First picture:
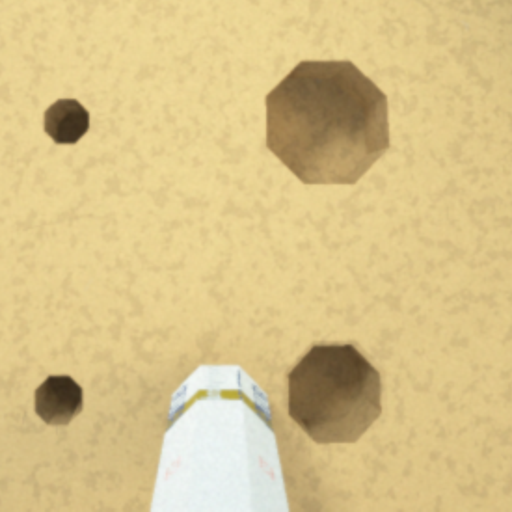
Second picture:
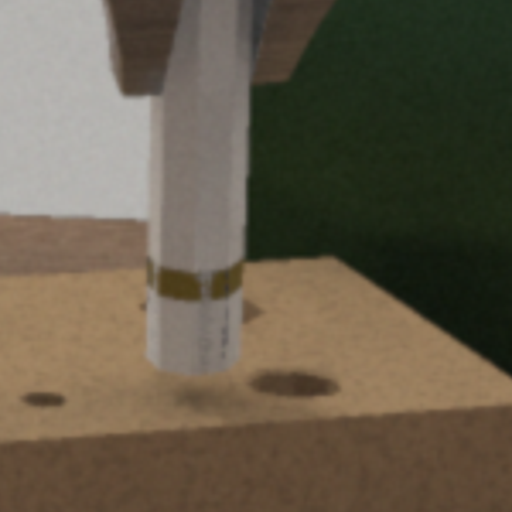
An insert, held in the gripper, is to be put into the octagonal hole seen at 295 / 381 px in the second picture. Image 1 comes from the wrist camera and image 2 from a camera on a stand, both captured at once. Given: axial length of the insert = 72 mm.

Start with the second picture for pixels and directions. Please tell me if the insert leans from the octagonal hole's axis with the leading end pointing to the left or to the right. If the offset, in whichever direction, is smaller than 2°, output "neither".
neither

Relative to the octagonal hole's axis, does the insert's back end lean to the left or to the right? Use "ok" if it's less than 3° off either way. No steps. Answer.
ok

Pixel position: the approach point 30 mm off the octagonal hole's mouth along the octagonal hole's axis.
[307, 202]

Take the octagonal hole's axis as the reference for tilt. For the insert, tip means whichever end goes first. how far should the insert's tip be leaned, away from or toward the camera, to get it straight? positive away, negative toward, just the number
-6°

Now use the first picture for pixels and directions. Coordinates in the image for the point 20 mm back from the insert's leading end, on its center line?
[219, 464]

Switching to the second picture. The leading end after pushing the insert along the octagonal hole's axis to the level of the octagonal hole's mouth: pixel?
[191, 391]

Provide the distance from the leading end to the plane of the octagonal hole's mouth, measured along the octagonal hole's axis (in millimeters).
5.8

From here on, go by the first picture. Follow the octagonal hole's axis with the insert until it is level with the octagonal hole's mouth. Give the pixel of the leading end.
[217, 406]

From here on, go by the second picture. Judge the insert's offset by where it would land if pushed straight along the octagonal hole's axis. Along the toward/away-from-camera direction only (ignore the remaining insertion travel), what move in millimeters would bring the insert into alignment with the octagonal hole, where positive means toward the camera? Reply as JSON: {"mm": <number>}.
{"mm": -8.5}

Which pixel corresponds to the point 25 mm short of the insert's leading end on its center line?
[196, 209]

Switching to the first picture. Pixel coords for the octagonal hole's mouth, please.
[335, 394]

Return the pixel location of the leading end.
[219, 414]

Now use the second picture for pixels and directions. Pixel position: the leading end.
[192, 357]

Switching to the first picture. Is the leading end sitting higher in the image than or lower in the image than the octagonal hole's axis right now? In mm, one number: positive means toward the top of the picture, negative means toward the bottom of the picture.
-1.5

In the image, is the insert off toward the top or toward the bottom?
Bottom
